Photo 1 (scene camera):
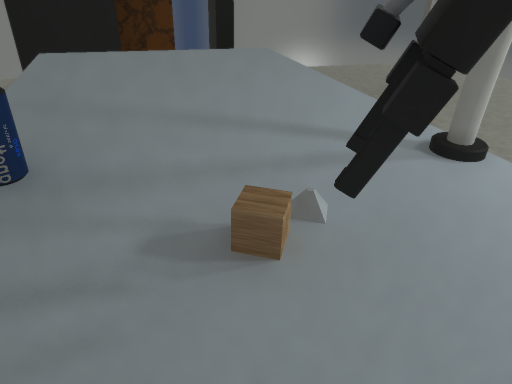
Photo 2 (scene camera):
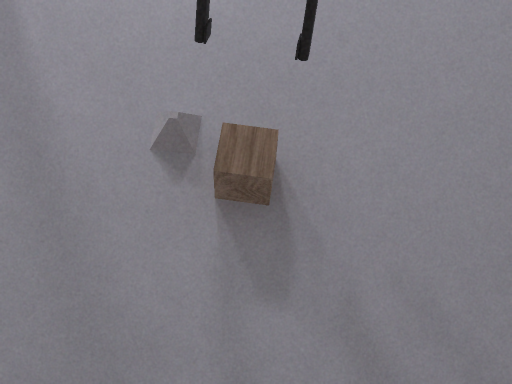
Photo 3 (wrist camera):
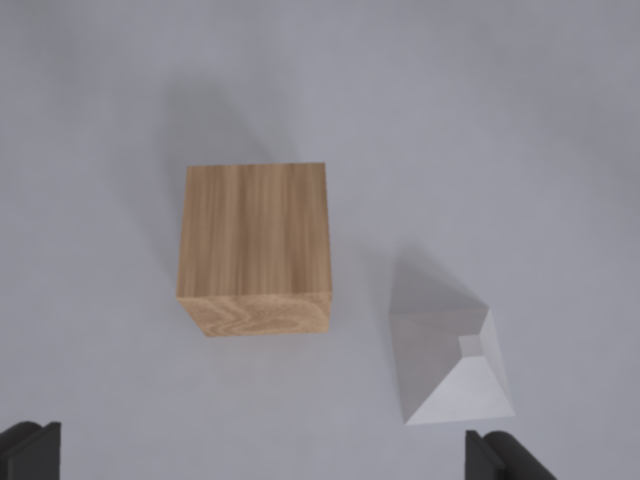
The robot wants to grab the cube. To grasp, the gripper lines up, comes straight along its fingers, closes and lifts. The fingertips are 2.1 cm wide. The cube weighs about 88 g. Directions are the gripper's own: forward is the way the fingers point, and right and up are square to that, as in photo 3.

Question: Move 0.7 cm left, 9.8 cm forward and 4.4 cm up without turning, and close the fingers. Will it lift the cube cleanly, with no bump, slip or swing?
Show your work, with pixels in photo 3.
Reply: Open fingertips: [173, 250] and [375, 255]
Their height above the table: 2.9 cm
Way in: clear.
The fingers overlap it by 3.2 cm from their tips.
Width at the pads: 5.2 cm
Once gripped, the pads press on it head-on.
Weight: about 88 g
Center of mass: [262, 254]
The pads can hold that.
Answer: Yes
